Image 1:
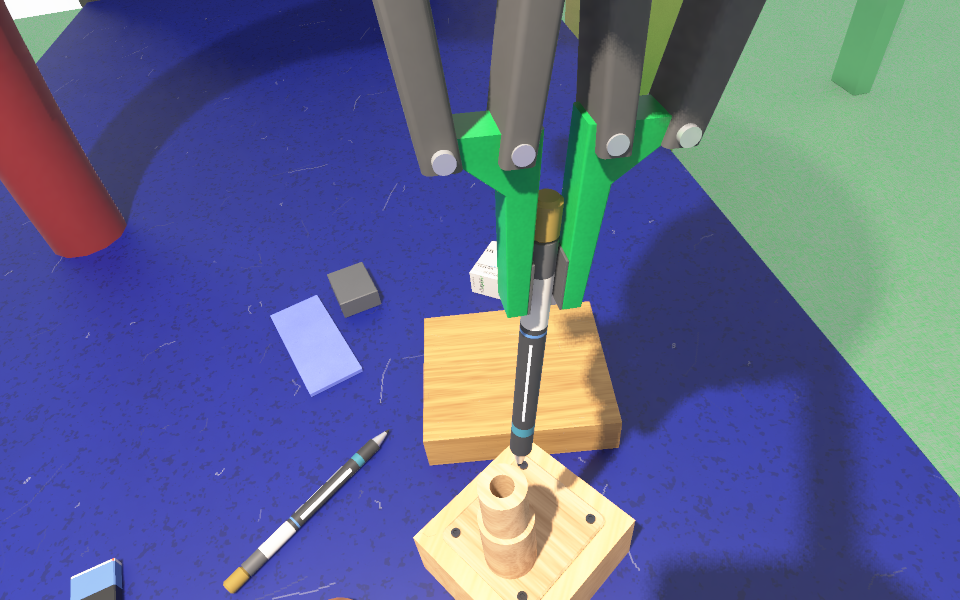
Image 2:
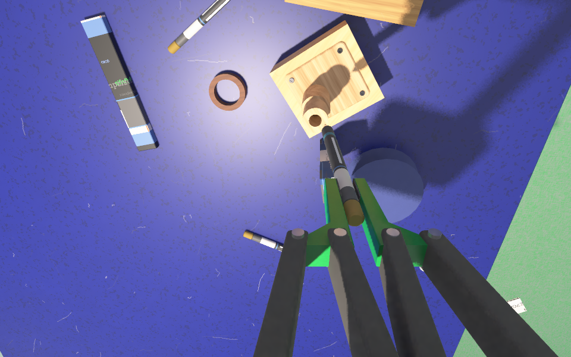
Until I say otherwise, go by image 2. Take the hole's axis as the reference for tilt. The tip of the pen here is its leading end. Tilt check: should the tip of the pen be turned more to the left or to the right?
right

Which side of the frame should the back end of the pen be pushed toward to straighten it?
Left

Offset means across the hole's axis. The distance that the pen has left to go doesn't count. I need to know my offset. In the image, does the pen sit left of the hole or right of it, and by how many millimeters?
Right of it, 7 mm
